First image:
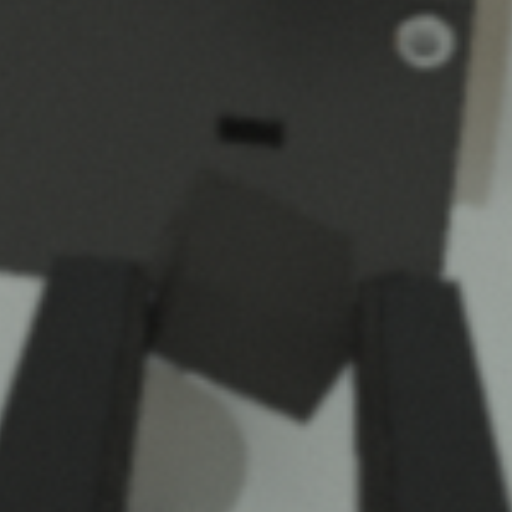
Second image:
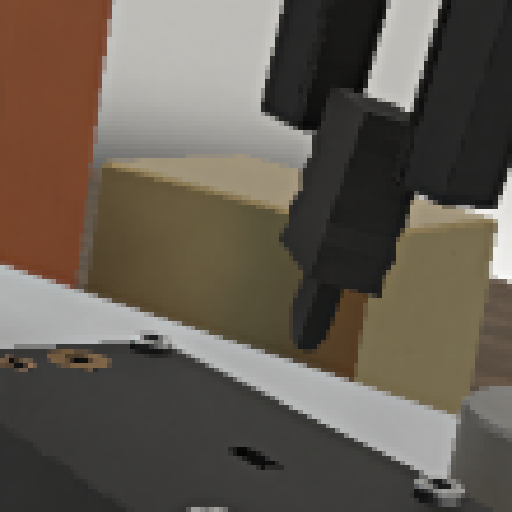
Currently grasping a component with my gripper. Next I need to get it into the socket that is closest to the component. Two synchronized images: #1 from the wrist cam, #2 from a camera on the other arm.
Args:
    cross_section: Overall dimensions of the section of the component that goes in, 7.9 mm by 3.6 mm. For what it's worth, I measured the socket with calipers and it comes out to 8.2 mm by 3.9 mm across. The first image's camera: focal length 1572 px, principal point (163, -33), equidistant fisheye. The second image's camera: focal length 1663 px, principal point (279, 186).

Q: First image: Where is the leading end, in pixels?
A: (257, 192)

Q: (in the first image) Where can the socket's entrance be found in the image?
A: (250, 131)

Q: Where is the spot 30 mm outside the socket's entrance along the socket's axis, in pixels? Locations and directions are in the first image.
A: (208, 275)

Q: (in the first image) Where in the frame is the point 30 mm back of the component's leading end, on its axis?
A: (252, 332)

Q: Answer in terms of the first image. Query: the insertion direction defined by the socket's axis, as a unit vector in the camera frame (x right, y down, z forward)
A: [0.20, -0.43, 0.88]

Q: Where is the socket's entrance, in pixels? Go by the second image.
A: (253, 457)

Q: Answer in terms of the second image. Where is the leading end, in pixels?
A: (301, 345)

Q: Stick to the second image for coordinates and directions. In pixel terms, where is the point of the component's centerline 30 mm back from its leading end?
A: (373, 135)

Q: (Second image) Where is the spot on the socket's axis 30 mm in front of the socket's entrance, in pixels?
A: (285, 244)

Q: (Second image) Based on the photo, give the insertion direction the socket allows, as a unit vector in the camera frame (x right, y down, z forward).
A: [-0.15, 0.98, 0.16]

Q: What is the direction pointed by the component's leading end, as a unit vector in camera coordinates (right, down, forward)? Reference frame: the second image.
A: [-0.32, 0.93, 0.17]

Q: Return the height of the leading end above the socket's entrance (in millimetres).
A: 16.9 mm

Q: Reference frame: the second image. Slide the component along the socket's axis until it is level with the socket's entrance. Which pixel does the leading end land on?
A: (282, 464)

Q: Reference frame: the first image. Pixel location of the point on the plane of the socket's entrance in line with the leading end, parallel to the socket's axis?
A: (277, 116)

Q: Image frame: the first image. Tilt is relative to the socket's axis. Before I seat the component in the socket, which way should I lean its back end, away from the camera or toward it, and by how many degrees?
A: Away from the camera, by 8.5 degrees.

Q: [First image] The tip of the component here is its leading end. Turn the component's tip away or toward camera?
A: toward

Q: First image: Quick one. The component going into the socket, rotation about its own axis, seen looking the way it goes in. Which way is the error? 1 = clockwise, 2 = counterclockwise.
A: 1

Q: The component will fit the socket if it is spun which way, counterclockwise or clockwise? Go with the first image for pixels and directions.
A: counterclockwise

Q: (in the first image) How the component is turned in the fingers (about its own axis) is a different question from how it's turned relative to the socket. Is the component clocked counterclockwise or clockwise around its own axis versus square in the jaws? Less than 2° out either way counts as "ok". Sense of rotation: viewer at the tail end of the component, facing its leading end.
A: Clockwise

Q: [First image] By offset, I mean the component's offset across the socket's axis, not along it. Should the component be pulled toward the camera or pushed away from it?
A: pushed

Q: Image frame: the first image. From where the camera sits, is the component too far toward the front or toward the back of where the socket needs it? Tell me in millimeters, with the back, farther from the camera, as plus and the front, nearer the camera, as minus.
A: -3.1 mm

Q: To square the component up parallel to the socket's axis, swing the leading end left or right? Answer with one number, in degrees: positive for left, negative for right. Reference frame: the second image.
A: -10.1

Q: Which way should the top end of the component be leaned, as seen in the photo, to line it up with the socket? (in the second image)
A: Left

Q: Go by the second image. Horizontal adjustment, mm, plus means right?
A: -4.1 mm

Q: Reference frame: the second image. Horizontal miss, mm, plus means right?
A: 4.1 mm
